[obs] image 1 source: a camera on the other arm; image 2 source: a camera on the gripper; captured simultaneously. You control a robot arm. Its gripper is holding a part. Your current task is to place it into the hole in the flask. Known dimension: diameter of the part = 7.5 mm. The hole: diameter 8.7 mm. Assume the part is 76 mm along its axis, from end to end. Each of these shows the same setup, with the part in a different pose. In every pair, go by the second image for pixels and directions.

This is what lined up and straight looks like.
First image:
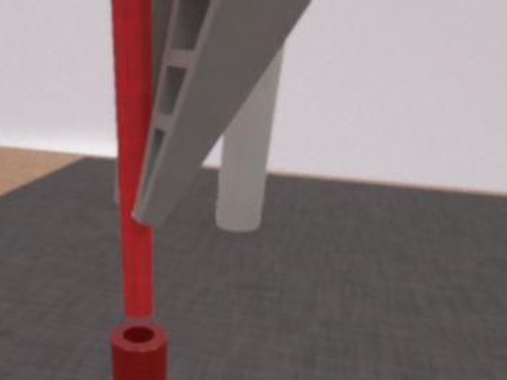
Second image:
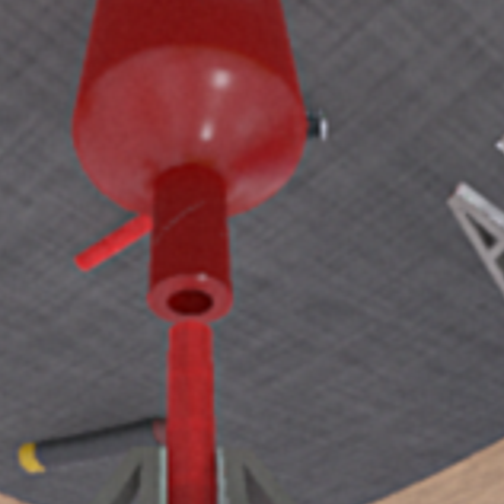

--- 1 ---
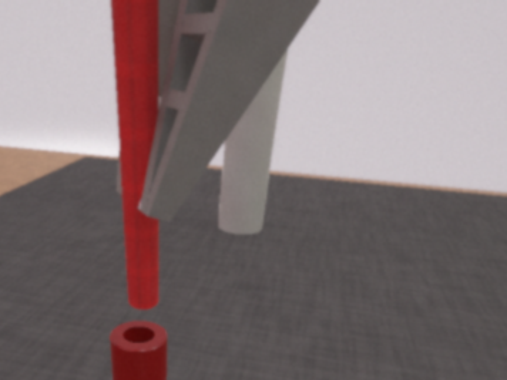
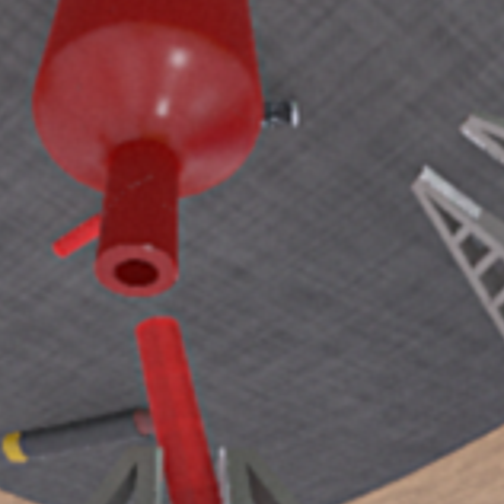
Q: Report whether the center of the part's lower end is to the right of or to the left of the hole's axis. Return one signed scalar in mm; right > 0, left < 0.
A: 4.2
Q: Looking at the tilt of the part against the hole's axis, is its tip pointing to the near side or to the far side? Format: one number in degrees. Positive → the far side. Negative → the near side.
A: -4.7
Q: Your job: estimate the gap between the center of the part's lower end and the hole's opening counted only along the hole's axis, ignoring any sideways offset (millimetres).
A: 12.6 mm

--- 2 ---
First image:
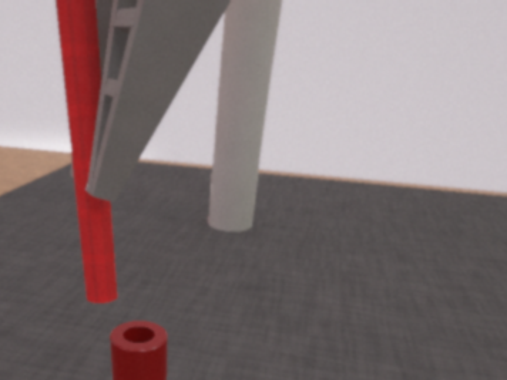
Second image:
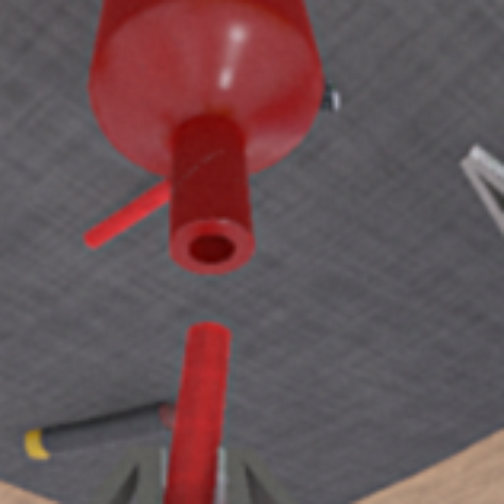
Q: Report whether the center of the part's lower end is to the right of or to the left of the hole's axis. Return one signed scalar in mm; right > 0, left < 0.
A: -0.9
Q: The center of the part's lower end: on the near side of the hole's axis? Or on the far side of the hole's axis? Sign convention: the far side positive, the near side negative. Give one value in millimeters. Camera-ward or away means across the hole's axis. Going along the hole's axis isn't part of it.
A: 9.3
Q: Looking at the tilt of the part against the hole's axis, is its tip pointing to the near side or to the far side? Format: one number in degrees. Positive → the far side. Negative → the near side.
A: 1.1
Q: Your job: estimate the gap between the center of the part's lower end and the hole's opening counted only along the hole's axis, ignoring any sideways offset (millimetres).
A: 12.8 mm
